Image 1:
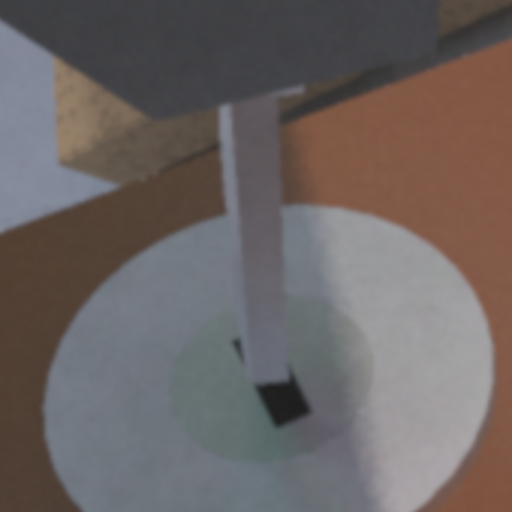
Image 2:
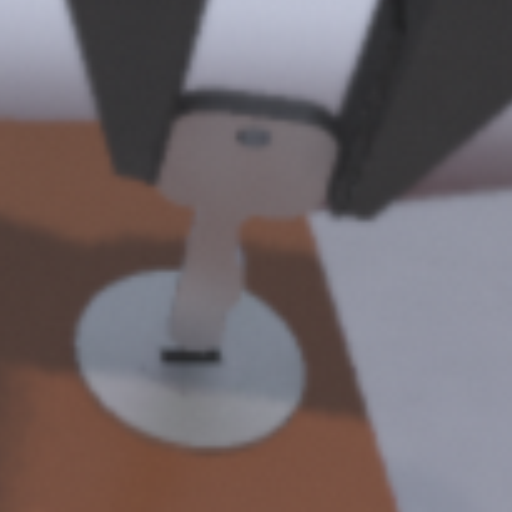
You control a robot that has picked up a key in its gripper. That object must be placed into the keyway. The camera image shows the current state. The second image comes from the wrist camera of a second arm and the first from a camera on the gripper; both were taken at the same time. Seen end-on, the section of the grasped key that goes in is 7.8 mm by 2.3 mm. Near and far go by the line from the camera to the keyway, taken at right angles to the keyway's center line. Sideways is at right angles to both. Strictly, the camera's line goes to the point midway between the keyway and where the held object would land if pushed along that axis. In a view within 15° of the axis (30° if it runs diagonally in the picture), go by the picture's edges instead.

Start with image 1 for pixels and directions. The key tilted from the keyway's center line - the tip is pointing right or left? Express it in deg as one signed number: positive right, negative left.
-11.4
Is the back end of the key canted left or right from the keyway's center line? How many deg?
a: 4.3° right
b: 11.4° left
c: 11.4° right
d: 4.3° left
c
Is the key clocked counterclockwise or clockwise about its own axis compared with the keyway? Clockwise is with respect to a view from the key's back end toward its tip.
clockwise
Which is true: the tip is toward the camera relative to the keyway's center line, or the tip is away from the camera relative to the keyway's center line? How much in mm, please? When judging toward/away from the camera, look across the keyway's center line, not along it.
0.0 mm
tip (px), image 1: (262, 357)
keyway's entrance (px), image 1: (272, 377)
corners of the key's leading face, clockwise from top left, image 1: (241, 345), (277, 341), (282, 370), (246, 374)
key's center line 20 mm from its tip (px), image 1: (249, 167)
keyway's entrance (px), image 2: (191, 356)
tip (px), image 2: (194, 344)
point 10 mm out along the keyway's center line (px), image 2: (207, 304)
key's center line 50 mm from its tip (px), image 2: (255, 122)
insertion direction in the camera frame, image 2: [-0.24, 0.60, 0.76]
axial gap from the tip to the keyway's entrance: 2.4 mm
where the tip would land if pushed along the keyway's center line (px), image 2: (191, 356)
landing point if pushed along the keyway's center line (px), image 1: (271, 377)
